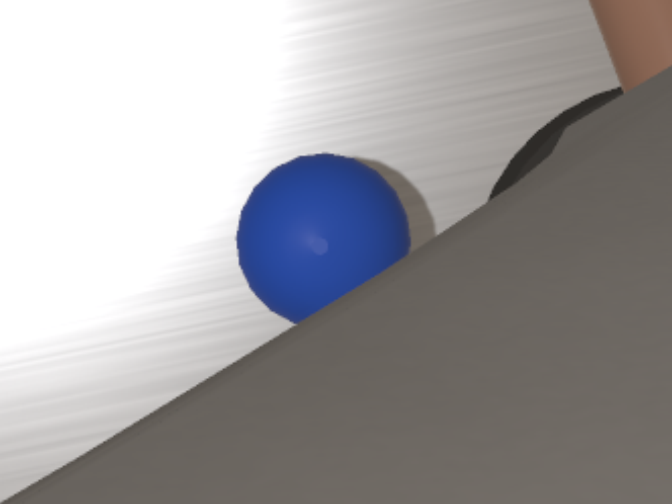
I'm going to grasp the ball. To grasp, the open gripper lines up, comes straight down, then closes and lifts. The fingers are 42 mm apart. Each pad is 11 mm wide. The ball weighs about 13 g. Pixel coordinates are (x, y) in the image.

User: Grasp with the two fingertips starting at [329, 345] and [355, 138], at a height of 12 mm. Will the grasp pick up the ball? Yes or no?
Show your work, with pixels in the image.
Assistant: Way in: clear.
The fingers overlap it by 22 mm from their tips.
Width at the pads: 34 mm
Once gripped, the pads press on it head-on.
Weight: about 13 g
Center of mass: [323, 240], 4 mm horizontally from the middle of where it's gripped
The pads can hold that.
Answer: Yes
